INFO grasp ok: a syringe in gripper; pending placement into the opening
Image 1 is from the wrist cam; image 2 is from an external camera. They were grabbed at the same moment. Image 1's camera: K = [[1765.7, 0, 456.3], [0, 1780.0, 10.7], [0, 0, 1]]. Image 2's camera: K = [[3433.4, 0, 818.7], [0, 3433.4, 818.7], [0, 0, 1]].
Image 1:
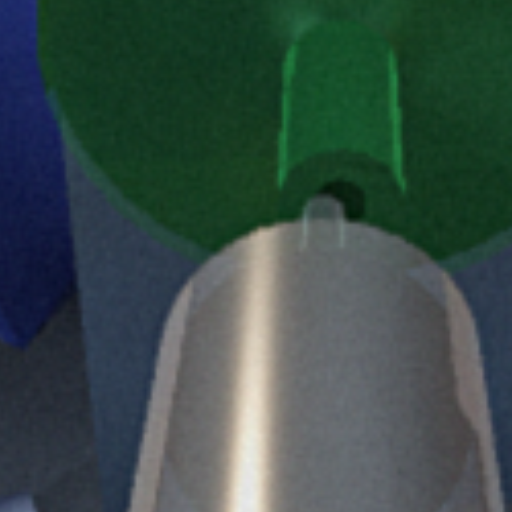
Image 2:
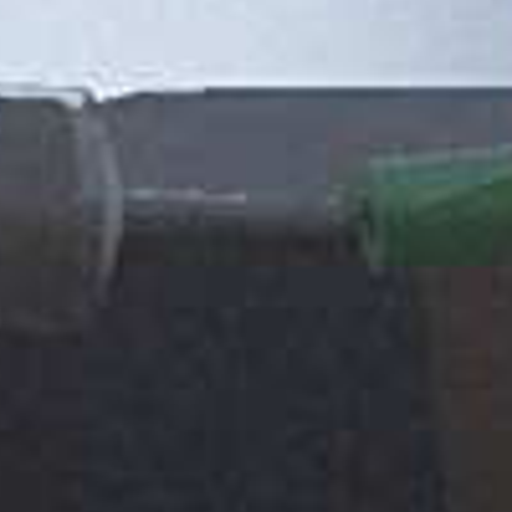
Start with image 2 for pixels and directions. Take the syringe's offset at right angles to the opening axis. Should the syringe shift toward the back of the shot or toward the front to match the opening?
Toward the front
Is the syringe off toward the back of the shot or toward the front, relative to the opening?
Toward the back
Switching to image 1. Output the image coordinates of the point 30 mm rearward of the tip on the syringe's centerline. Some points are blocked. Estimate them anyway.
(319, 414)
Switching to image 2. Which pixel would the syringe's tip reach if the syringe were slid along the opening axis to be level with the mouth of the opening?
(365, 216)
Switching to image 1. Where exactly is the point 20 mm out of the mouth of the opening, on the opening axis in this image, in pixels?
(340, 361)
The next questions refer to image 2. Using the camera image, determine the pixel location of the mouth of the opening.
(369, 219)
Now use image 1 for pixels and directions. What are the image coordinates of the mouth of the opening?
(340, 203)
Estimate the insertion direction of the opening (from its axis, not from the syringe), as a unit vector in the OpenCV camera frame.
[-0.06, -0.46, 0.89]
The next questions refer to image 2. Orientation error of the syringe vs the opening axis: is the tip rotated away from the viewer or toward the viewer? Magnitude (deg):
Away, 2°
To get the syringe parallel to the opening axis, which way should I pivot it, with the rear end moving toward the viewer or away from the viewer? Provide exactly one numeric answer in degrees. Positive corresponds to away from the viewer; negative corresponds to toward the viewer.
2
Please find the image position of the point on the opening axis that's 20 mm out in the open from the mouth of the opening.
(152, 246)
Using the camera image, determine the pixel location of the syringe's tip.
(349, 218)
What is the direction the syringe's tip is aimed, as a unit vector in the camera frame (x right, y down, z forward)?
[0.94, -0.03, 0.35]
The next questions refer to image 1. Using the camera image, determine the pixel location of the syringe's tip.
(323, 213)
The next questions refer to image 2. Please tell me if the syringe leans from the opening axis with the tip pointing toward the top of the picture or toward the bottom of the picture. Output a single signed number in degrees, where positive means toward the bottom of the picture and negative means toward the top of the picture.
9
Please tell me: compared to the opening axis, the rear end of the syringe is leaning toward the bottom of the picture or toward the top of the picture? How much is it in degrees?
Up, 9°
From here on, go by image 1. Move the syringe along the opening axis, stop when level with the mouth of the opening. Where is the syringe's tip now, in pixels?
(323, 202)
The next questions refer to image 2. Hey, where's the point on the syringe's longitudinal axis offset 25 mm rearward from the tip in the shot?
(74, 209)
